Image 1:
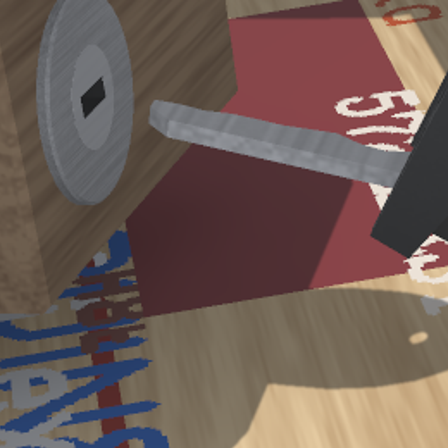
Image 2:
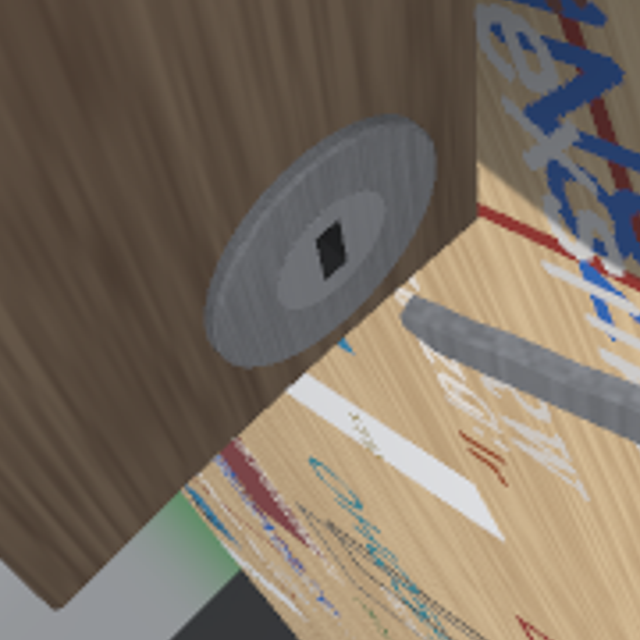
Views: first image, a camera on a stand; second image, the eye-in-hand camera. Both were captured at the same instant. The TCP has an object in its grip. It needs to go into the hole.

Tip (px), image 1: (151, 111)
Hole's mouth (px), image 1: (93, 97)
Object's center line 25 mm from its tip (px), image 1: (349, 156)
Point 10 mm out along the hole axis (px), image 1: (167, 97)
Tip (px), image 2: (407, 310)
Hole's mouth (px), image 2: (331, 250)
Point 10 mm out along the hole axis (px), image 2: (410, 319)
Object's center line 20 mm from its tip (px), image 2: (612, 401)
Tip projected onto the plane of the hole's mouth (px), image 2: (342, 253)
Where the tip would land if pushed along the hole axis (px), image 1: (88, 111)

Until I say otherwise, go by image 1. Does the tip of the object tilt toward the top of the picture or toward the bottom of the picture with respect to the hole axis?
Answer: Up

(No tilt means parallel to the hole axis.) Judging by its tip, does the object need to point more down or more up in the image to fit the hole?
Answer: down

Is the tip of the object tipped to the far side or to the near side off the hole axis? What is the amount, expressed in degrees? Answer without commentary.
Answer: Near side, 10 degrees

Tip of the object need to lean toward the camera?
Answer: No

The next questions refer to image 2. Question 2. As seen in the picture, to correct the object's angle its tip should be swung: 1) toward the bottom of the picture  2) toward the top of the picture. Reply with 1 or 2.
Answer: 2
